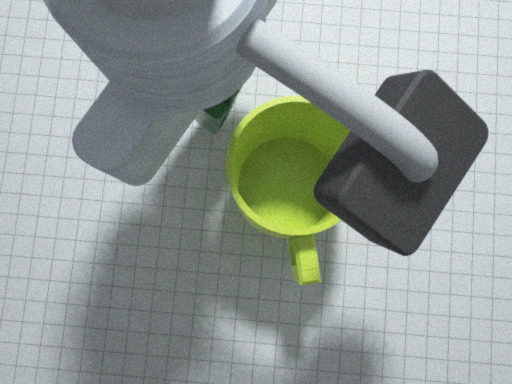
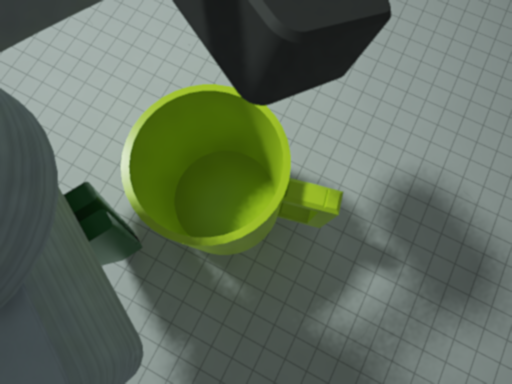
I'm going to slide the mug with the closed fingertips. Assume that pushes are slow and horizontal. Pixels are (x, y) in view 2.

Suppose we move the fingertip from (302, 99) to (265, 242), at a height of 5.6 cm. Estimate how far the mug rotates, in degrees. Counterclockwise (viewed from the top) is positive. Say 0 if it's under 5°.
-40
